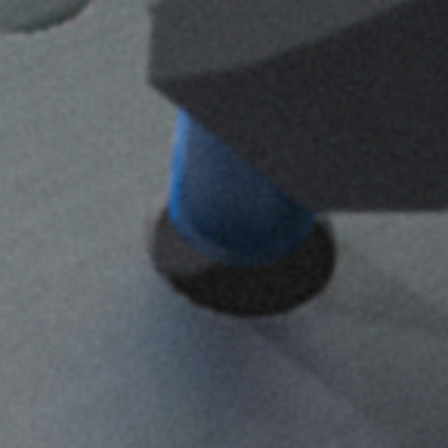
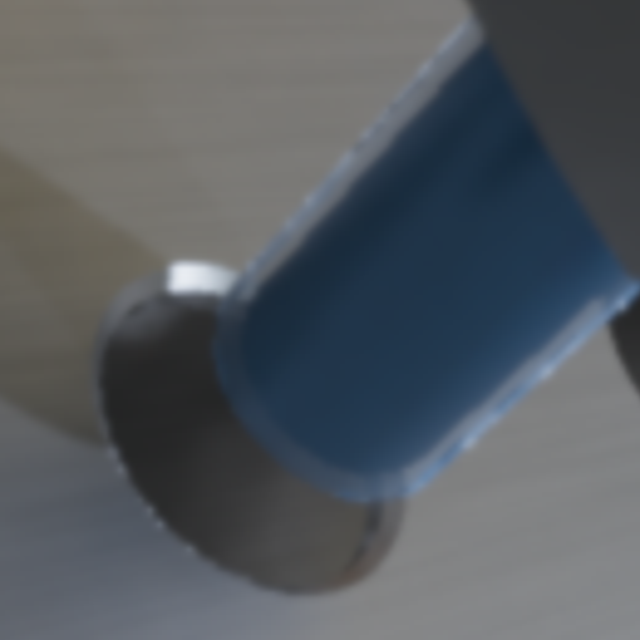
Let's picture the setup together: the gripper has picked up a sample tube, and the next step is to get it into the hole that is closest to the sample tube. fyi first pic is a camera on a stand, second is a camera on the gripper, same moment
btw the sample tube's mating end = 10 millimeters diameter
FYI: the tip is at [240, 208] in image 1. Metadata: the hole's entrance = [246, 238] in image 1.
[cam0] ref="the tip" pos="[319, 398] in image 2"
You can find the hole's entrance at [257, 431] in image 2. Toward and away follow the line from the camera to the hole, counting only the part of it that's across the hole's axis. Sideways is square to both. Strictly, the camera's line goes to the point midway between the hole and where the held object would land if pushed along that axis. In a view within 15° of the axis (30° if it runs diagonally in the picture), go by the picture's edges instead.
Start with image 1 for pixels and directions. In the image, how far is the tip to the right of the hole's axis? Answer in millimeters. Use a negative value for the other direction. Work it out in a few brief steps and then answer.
Tip at [240, 208], hole at [246, 238]
Gap along the axis ≈ 3.5 mm
Pushed straight in, it lands at [236, 239]
Its miss has a component of 10.2 px left
Scale that way ≈ 14.72 px/mm
Offset = 10.2 / 14.72 = 0.7 mm
Final answer: -0.7
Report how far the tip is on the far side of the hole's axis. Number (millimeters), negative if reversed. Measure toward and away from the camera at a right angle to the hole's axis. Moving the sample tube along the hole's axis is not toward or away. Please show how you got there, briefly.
Image 1: tip at [240, 208], hole at [246, 238]
Image 2: tip at [319, 398], hole at [257, 431]
Let g be the gap along the axis, d the offset away from image 1's camera, and s the offset to the right in image 1
s ≈ -0.7 mm
In image 1 it looks 2.0 mm out along the axis: 0.61 g + 0.8 d = 2.0
In image 2 it looks 2.7 mm out along the axis: 0.67 g - 0.66 d - 0.35 s = 2.7
Solving: g = 3.5 mm, d = -0.2 mm
Final answer: -0.2
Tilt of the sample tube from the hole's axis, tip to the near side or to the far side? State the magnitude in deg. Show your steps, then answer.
Tip at [240, 208]
10 mm back along its center line: [253, 130]
If it were straight, that would be at [253, 115]
The difference has a component of 14.2 px to the near side
At about 11.94 px/mm, that's 14.2 / 11.94 = 1.2 mm
Its rear end leans asin(1.2 / 10) = 7° that way, so its tip points to the far side
Final answer: 7° to the far side
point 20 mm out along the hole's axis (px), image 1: [274, 49]
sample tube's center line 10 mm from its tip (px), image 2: [467, 249]
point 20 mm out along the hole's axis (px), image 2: [560, 176]
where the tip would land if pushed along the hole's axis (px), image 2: [274, 436]
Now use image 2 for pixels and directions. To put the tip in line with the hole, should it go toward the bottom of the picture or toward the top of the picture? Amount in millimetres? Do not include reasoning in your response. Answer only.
0.5 mm up
